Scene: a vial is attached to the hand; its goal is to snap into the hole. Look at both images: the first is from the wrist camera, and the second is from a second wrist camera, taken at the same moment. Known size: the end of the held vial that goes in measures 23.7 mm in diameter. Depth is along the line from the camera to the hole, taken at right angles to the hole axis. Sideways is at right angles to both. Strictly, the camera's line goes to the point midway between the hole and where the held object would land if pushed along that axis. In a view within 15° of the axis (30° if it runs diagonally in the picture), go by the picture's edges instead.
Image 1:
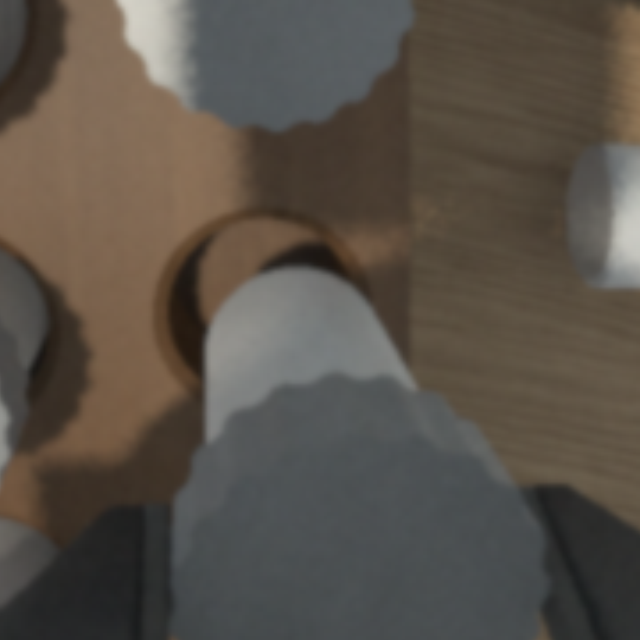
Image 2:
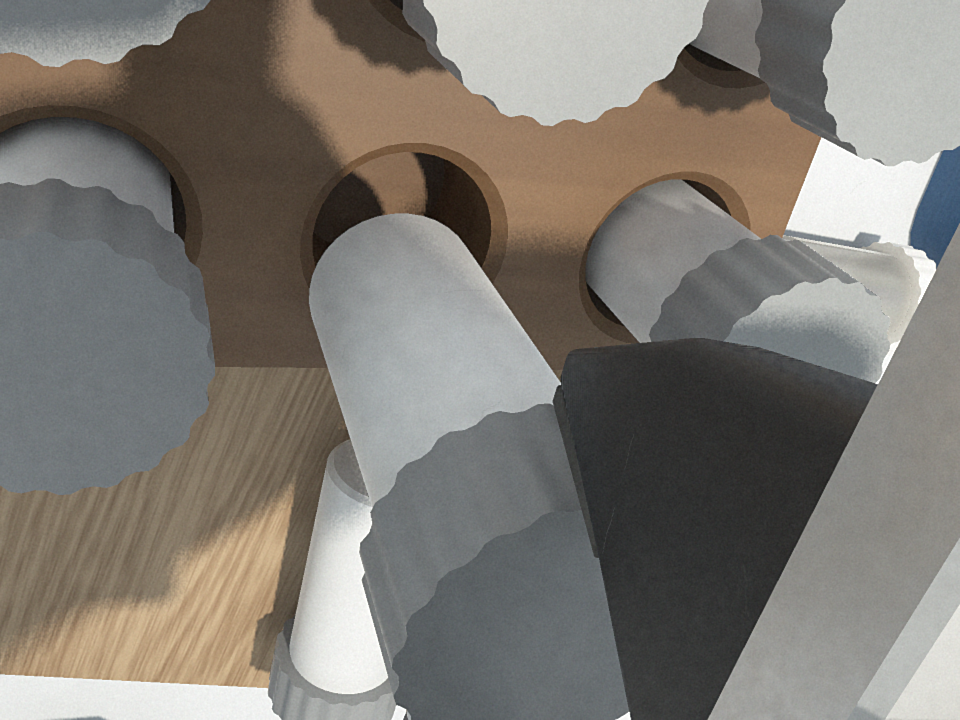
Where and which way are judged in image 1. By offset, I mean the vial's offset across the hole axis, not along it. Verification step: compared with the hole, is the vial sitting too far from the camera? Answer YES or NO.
YES
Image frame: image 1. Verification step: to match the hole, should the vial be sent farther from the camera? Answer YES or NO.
NO
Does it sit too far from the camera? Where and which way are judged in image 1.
Yes.
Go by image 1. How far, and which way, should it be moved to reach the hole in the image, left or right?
3.0 mm left
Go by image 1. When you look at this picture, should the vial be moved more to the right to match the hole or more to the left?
left
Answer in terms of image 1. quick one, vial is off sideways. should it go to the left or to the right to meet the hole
to the left
